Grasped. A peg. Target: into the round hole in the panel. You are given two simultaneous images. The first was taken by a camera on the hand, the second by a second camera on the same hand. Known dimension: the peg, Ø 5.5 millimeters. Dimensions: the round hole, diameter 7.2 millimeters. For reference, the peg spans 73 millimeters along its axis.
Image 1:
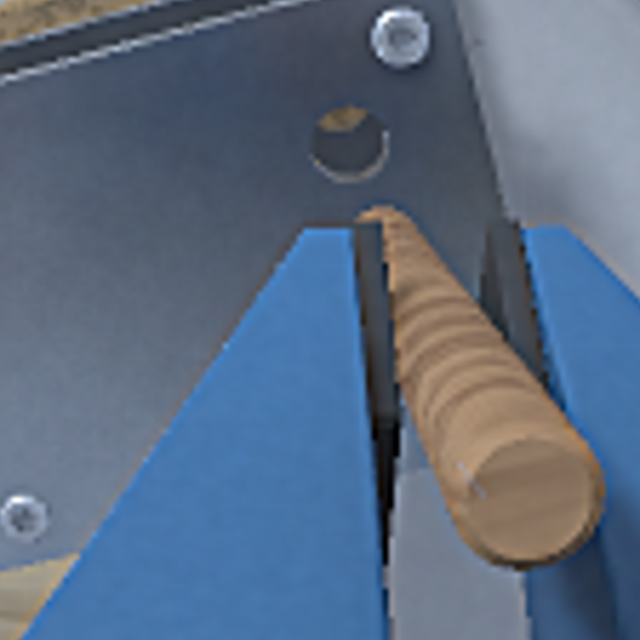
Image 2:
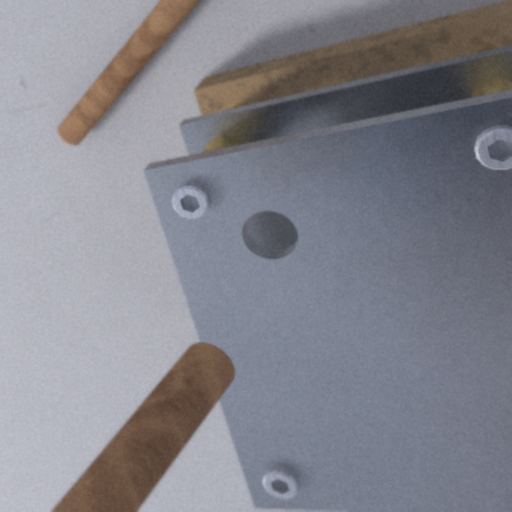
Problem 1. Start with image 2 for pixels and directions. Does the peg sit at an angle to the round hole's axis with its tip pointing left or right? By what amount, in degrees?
right, 9.5 degrees
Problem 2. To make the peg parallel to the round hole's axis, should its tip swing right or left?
left
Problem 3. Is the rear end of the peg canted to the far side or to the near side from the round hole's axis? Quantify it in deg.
far side, 4.2 degrees
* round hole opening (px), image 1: (350, 145)
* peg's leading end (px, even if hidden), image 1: (382, 244)
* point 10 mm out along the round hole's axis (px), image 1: (357, 173)
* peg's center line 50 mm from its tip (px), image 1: (457, 374)
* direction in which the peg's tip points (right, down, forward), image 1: [0.01, -0.05, 1.00]
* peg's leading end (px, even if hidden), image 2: (211, 362)
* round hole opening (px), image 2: (269, 235)
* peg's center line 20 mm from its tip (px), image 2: (122, 476)
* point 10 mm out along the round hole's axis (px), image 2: (256, 268)
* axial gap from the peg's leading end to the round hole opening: 32 mm
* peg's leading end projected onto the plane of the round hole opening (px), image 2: (264, 233)
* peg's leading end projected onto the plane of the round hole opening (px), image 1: (351, 138)
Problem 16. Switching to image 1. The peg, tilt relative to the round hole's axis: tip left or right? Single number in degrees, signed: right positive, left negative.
+1.0
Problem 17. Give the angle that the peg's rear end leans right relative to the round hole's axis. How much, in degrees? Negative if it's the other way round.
-1.0
